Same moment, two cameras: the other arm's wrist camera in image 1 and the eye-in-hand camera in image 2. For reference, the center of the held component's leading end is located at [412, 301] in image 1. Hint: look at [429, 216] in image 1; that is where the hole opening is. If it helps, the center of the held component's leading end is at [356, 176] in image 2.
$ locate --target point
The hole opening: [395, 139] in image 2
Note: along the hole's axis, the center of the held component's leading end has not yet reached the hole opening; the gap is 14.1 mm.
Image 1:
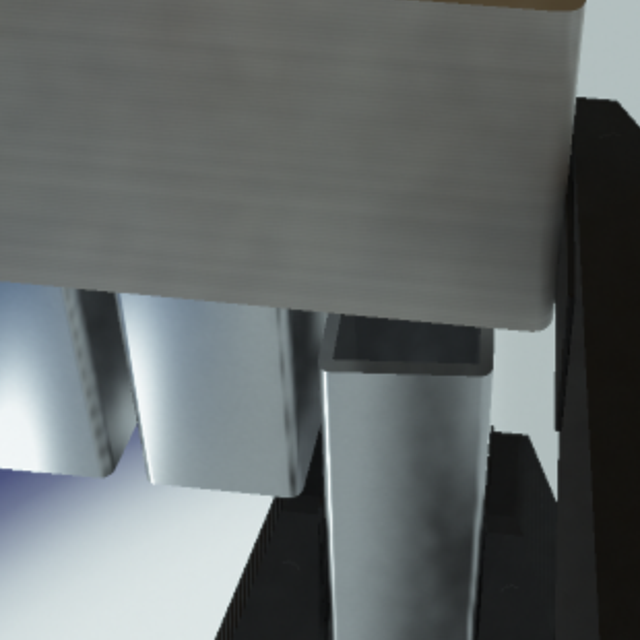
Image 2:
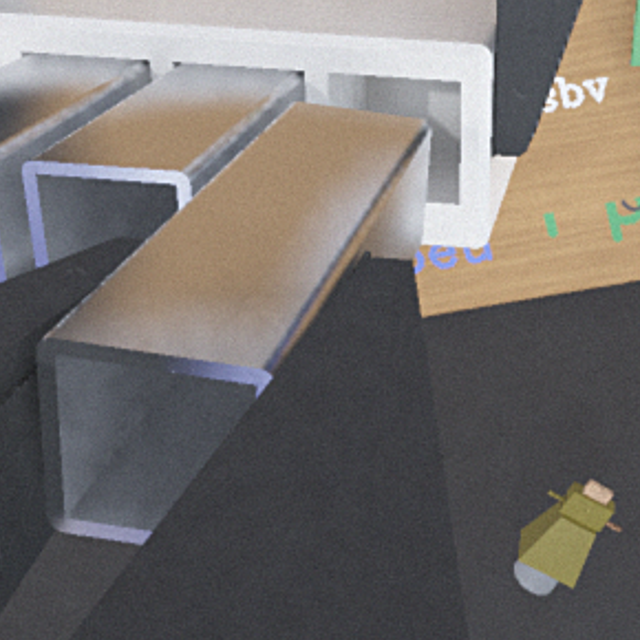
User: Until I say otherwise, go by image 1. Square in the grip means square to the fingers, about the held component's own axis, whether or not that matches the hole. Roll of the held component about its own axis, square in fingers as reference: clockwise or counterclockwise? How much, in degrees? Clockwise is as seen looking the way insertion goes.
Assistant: 4 deg clockwise

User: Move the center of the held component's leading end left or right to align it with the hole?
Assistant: right

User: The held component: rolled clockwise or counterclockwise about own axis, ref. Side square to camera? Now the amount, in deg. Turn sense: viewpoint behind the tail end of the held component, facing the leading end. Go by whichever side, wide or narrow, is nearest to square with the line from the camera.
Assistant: 4 deg counterclockwise

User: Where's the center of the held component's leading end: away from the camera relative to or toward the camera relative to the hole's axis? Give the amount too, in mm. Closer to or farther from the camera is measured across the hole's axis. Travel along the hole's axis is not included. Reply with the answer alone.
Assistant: 0 mm

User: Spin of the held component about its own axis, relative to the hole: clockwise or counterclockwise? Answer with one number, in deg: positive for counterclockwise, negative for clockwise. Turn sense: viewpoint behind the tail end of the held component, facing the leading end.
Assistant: -4
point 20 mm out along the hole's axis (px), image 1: [426, 337]
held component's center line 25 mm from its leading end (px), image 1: [410, 435]
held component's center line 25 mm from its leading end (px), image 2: [294, 262]
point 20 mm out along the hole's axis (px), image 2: [357, 194]
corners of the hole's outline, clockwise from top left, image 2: [327, 72], [461, 81], [460, 205], [332, 195]
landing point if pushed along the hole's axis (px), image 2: [383, 139]
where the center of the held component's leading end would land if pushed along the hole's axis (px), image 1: [413, 213]
